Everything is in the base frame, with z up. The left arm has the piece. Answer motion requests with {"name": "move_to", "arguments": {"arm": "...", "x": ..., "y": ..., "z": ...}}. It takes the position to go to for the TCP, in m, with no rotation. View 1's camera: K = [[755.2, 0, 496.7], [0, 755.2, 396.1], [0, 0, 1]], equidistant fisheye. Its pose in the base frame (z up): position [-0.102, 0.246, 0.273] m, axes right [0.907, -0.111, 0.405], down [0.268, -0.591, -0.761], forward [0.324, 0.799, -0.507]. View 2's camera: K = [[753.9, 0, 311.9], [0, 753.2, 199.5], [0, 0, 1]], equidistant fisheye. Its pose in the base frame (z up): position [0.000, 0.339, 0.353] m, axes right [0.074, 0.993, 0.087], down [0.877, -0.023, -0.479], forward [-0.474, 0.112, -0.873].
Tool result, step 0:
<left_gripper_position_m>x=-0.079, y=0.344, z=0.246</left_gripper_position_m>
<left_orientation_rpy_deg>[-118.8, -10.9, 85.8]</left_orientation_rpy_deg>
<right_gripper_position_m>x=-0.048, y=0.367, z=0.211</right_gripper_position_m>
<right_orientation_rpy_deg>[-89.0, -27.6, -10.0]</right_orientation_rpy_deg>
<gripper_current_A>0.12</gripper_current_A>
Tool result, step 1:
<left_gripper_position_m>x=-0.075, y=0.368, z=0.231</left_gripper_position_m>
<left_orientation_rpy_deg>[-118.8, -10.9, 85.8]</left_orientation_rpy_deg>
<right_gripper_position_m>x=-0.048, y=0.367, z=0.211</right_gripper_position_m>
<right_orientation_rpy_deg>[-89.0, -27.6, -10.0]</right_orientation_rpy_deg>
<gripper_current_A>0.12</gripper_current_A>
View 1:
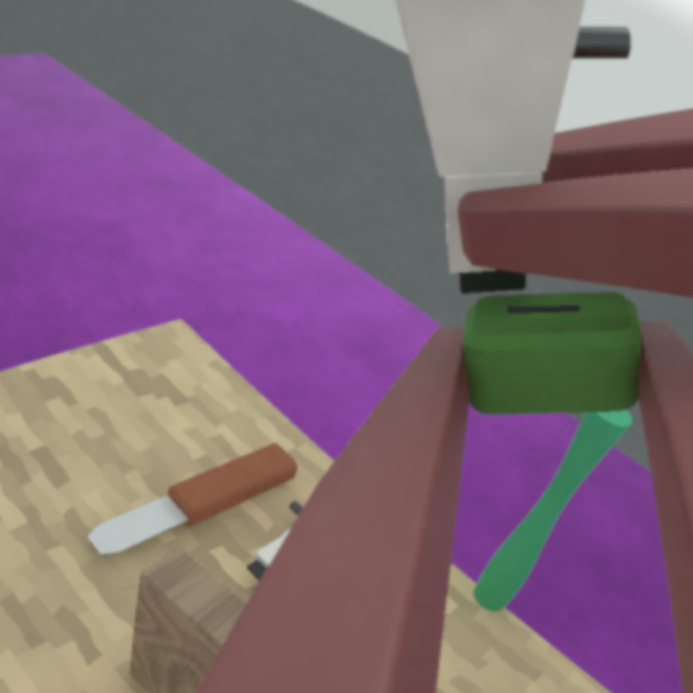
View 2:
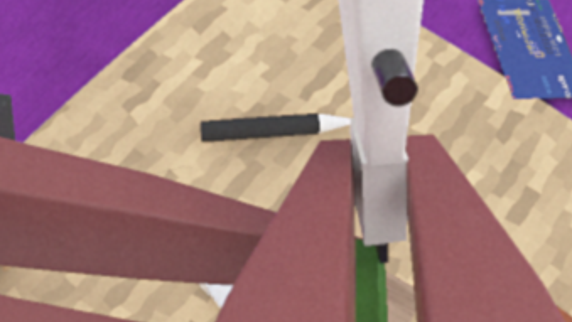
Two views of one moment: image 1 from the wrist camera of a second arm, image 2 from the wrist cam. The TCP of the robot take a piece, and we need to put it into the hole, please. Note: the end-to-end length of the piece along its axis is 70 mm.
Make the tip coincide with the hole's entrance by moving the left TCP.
{"name": "move_to", "arguments": {"arm": "left", "x": -0.067, "y": 0.361, "z": 0.234}}
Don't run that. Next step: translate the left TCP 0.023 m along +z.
{"name": "move_to", "arguments": {"arm": "left", "x": -0.075, "y": 0.368, "z": 0.254}}
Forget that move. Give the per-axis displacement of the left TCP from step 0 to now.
x=0.004, y=0.024, z=-0.015
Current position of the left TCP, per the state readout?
x=-0.075, y=0.368, z=0.231
